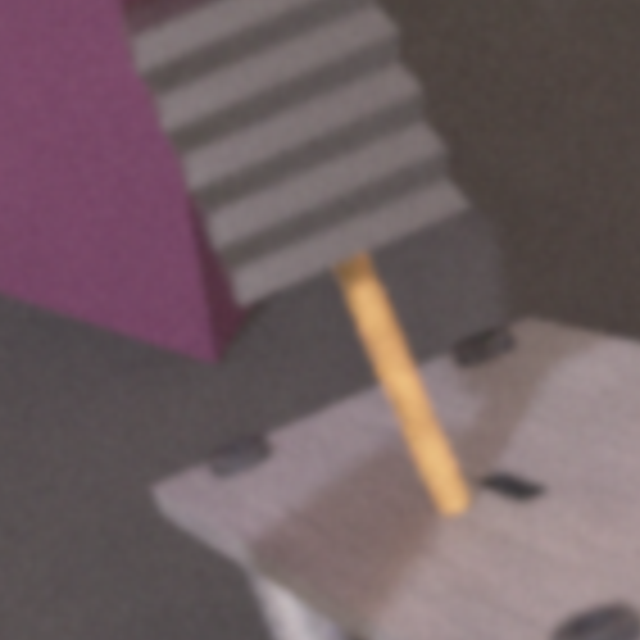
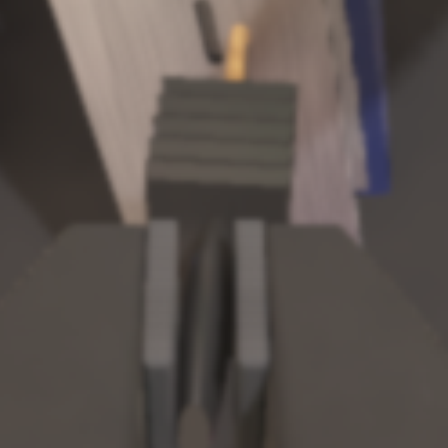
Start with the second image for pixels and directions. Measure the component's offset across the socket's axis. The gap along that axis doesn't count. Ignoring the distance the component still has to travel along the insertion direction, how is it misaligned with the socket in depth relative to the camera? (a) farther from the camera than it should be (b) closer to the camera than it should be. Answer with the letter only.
a
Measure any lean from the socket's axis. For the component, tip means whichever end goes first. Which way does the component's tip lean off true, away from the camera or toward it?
Away
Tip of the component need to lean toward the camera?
Yes
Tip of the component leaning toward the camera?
No
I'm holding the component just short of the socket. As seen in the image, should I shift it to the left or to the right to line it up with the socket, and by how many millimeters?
To the left, 4 mm
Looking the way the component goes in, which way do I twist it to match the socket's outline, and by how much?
Counterclockwise, 11.3°
